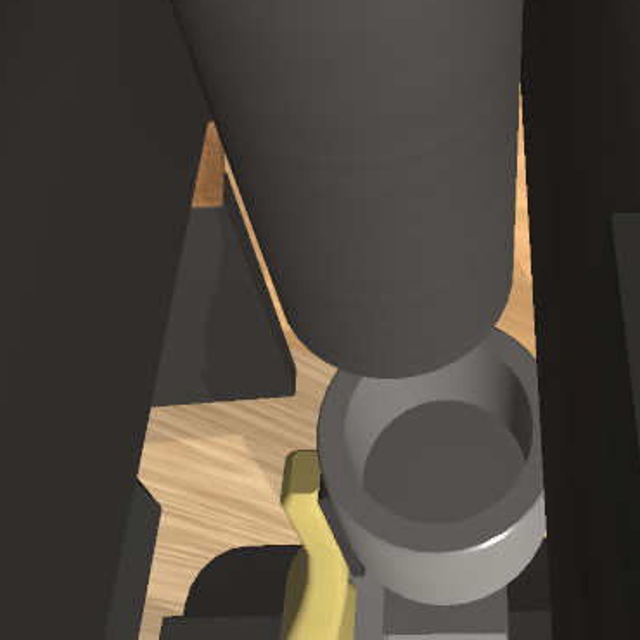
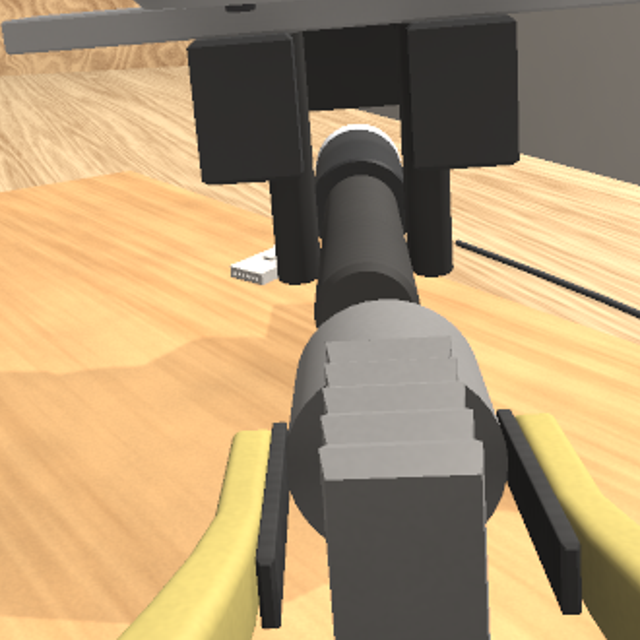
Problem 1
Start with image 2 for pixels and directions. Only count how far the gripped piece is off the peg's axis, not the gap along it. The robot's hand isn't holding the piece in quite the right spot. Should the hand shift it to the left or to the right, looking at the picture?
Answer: It should shift it to the left.

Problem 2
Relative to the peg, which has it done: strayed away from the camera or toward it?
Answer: toward
